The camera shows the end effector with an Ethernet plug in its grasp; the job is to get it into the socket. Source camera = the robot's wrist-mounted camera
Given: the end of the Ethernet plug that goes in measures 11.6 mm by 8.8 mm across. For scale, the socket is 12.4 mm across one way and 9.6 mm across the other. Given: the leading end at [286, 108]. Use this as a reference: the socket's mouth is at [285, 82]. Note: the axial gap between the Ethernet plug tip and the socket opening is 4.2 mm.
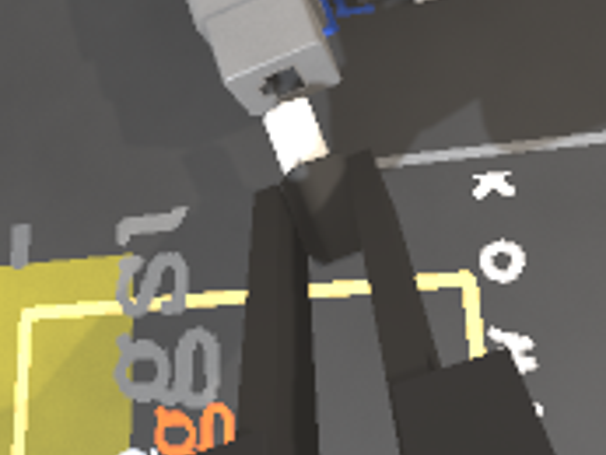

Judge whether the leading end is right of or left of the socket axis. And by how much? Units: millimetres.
Left, 2 mm

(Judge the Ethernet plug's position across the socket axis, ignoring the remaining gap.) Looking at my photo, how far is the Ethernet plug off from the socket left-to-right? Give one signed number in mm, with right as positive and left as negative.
-2 mm

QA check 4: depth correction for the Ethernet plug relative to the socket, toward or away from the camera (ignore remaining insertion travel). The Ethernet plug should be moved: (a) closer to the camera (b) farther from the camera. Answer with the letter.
a

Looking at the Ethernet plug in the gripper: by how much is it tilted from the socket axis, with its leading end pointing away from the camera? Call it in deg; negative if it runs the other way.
-10

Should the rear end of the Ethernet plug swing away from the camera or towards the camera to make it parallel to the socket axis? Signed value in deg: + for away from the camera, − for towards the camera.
-10

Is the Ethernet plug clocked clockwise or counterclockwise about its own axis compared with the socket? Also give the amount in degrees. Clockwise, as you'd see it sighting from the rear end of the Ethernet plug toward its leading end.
Hard to tell from this view: probably between 32° clockwise and 1° counterclockwise. A closer look or another angle would help.

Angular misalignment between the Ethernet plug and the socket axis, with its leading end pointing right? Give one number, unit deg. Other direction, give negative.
-2

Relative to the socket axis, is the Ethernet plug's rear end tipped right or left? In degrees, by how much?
Right, 2°

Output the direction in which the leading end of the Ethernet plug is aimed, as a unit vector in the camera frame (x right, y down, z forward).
[-0.35, -0.91, 0.19]

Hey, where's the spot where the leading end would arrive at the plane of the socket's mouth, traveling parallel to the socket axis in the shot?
[281, 93]

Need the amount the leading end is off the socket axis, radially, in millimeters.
5 mm
